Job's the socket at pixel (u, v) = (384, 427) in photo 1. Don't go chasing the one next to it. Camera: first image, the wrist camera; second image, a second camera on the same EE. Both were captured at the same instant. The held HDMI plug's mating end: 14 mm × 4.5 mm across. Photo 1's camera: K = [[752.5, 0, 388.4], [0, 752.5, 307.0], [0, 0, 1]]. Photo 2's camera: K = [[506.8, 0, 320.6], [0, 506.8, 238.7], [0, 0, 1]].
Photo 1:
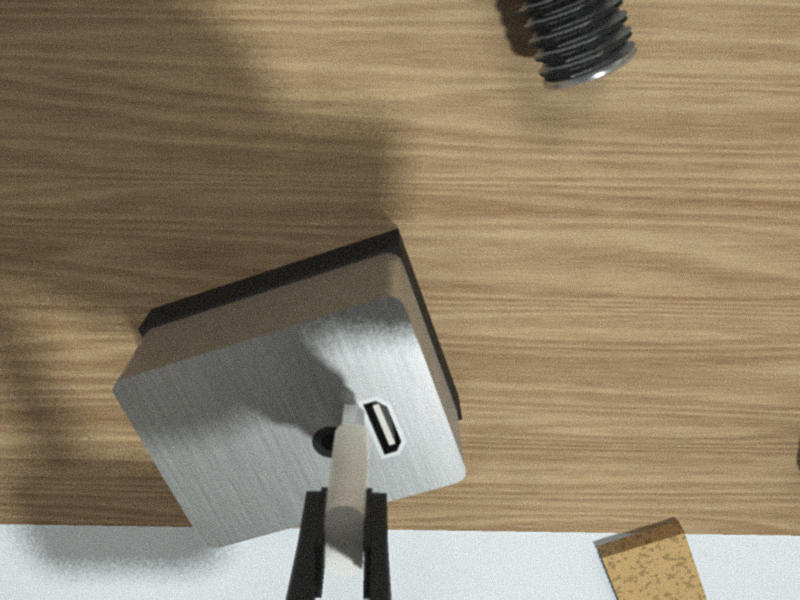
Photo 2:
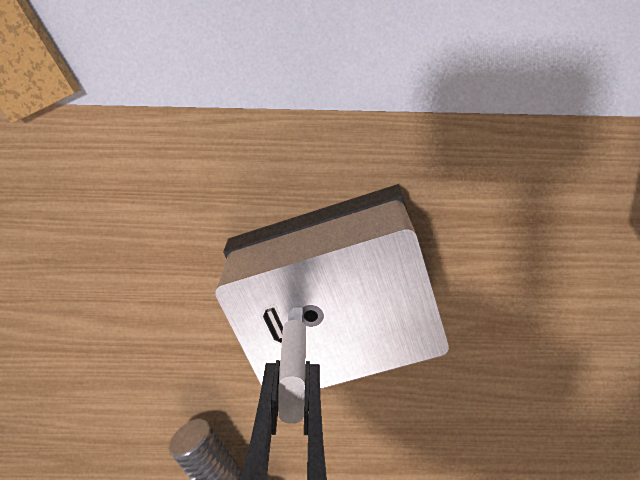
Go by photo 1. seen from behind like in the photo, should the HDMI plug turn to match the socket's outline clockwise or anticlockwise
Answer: anticlockwise

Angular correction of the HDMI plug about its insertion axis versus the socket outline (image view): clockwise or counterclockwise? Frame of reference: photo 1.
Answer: counterclockwise

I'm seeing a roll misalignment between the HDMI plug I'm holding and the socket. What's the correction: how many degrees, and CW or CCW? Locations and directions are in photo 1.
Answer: 21° CCW

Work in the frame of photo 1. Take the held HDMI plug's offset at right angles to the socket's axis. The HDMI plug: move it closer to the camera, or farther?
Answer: Closer

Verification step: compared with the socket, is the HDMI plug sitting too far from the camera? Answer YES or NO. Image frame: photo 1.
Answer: YES

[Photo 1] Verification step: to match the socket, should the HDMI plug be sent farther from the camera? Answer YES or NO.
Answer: NO

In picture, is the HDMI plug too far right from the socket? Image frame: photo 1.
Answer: No
